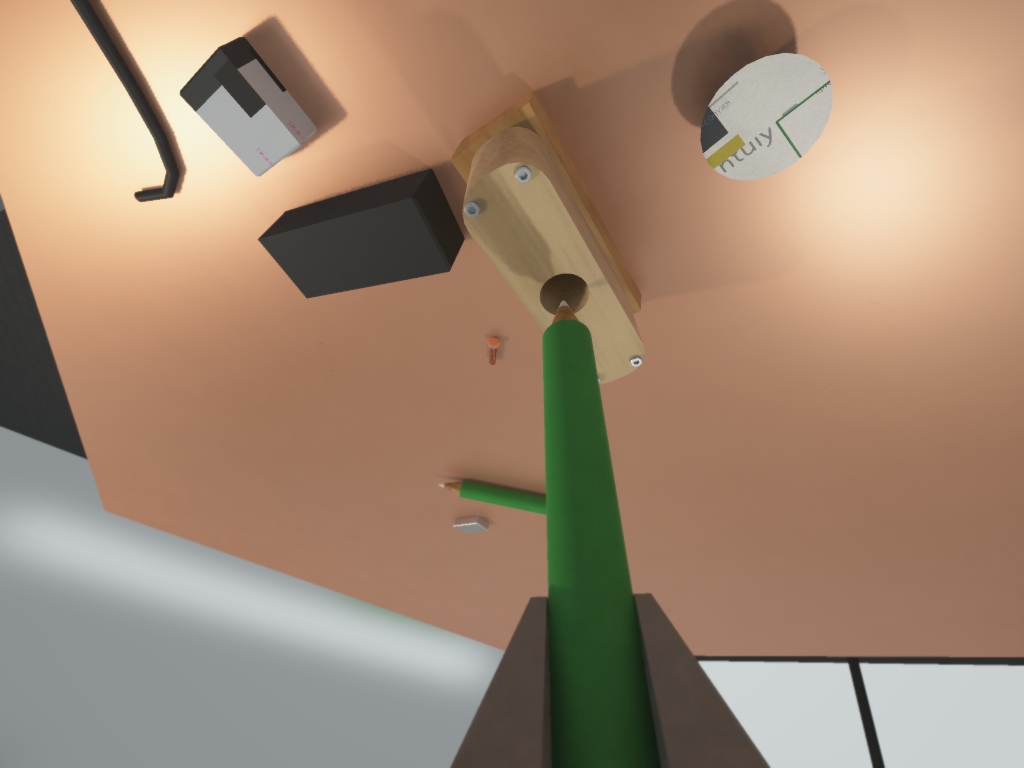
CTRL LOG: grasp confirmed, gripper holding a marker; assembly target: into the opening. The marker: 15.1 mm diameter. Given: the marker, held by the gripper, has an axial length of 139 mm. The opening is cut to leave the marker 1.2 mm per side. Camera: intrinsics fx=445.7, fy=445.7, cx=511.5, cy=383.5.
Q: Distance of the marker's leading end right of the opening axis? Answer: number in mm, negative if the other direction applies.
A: -0.7
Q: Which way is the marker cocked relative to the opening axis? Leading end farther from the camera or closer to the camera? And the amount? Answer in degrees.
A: 1.9 degrees farther
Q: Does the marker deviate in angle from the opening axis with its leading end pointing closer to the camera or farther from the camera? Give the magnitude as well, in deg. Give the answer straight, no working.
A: 1.9 degrees farther
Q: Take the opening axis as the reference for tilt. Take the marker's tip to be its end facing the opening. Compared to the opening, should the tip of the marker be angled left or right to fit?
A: Left.
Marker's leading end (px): (563, 302)
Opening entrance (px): (564, 295)
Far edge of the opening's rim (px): (567, 315)
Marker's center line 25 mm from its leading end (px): (567, 346)
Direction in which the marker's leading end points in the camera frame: [0.04, -0.67, 0.74]
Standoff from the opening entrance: 4.8 mm
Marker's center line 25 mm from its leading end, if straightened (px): (570, 347)
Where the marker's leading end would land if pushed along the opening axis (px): (562, 294)
